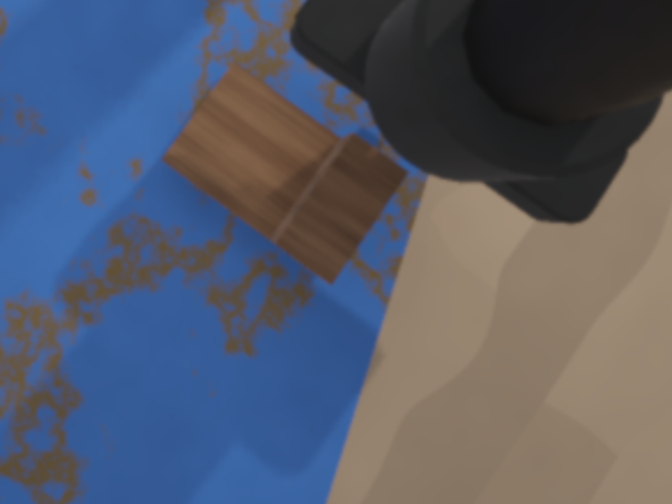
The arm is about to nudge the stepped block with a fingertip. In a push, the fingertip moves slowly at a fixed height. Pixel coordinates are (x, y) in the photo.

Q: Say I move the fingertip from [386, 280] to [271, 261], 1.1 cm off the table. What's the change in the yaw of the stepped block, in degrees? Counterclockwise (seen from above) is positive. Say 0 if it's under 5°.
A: -34
